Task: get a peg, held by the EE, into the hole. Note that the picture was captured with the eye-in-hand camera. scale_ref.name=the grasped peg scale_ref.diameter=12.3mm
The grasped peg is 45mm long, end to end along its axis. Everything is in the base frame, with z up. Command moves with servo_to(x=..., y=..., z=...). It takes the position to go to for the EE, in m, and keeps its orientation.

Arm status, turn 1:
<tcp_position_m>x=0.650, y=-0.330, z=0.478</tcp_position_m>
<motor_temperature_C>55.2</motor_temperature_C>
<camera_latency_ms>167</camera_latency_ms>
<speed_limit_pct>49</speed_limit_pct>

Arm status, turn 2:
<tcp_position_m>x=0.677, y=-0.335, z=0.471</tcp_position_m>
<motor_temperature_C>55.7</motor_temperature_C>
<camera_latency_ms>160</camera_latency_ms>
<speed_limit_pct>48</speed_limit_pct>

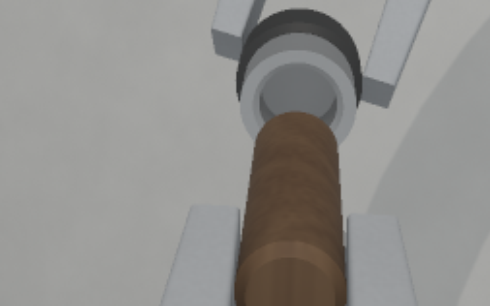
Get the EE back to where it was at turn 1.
servo_to(x=0.650, y=-0.330, z=0.478)
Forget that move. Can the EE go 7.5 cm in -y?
servo_to(x=0.677, y=-0.410, z=0.471)
